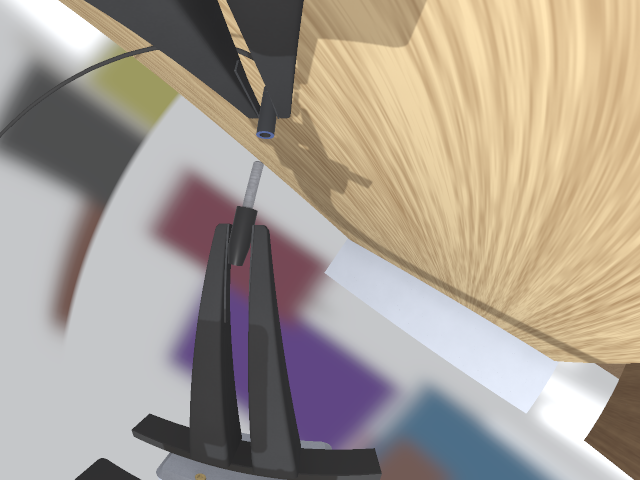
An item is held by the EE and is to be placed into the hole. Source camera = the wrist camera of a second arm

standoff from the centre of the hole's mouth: 12.9 mm
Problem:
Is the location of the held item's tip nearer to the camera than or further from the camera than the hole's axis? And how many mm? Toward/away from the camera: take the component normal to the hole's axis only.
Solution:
3.2 mm nearer
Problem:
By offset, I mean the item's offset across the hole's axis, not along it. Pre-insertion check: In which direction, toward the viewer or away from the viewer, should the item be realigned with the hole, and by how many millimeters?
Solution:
Away from the viewer, 3.2 mm
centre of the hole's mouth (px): (265, 135)
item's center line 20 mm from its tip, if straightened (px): (253, 215)
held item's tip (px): (259, 162)
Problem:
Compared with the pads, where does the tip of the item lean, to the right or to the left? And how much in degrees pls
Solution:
9° right
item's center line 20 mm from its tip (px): (246, 214)
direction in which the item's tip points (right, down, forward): [0.20, -0.98, 0.04]
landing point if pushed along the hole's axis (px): (263, 131)
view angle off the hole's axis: 65°
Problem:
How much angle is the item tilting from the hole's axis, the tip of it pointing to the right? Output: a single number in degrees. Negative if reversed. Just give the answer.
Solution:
8
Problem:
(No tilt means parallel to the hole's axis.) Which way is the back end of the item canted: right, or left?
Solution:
It's canted left.
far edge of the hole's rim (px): (264, 137)
